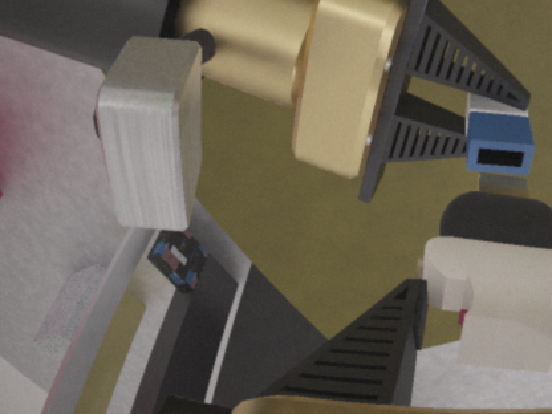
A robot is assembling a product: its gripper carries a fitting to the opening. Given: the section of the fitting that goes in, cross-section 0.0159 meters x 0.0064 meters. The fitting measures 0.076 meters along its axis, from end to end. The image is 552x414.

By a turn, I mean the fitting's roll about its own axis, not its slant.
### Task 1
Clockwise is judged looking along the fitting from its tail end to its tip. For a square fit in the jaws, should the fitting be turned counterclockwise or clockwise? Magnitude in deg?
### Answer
8.9 degrees counterclockwise
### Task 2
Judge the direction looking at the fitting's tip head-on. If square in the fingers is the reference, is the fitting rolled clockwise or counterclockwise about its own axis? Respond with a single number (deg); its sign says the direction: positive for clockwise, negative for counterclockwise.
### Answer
-8.9
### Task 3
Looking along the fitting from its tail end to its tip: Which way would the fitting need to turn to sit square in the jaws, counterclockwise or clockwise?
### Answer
Counterclockwise
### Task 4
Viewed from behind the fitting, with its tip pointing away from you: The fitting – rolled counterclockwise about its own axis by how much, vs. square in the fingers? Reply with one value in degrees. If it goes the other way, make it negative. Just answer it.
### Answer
-8.9
